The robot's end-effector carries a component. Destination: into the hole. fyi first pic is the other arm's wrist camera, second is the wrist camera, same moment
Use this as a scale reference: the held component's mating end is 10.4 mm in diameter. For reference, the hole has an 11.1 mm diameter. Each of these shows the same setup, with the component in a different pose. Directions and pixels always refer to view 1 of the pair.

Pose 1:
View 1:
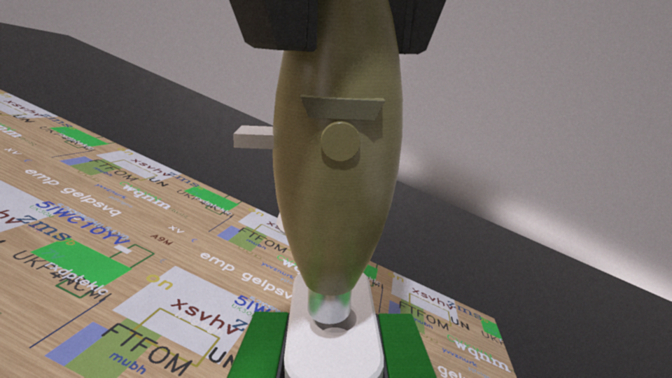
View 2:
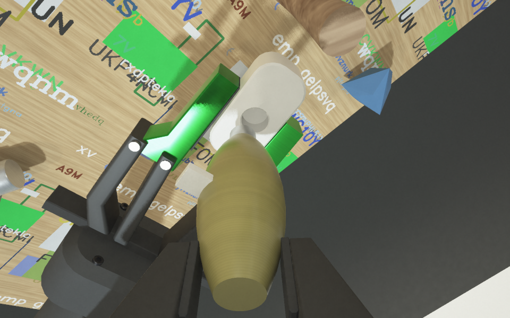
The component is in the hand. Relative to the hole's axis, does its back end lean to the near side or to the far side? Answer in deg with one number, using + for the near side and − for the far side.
0

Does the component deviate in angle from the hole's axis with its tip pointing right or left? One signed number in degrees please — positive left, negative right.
2
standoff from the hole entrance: 6.6 mm

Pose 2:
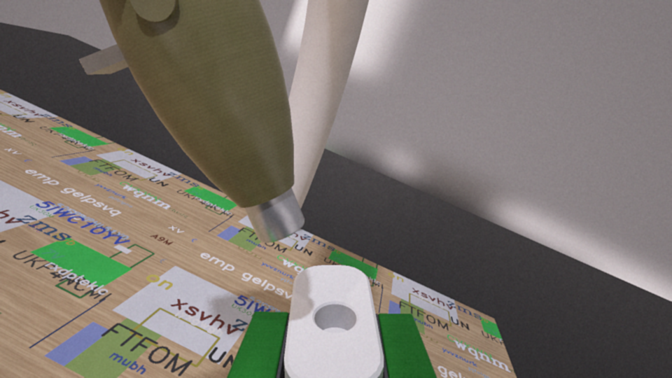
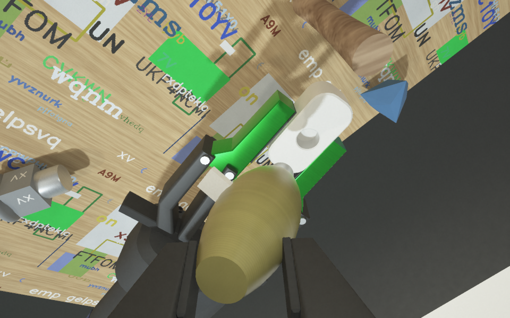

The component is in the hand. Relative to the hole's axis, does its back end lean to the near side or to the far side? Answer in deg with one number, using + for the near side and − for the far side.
-5

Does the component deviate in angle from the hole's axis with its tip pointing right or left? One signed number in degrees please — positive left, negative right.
-20
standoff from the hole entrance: 29.5 mm

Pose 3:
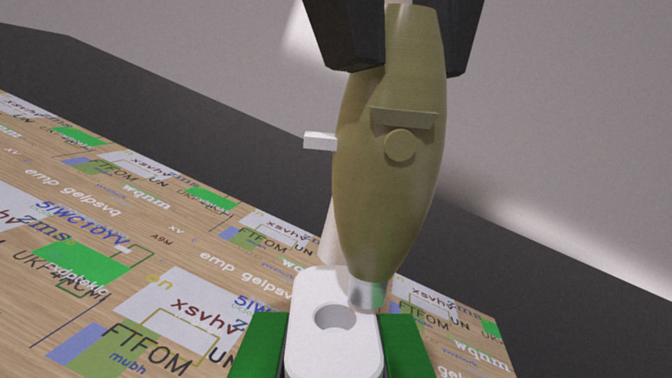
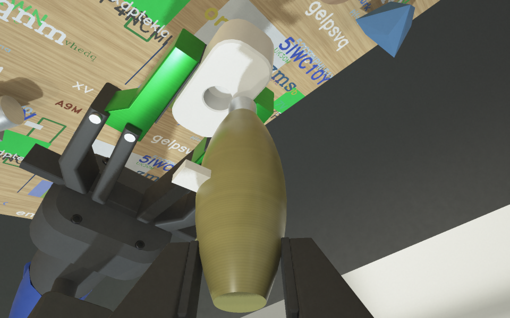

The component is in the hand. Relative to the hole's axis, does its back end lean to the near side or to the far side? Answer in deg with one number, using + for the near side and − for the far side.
-4

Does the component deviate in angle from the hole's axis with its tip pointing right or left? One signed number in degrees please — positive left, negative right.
4
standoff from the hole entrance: 2.1 mm
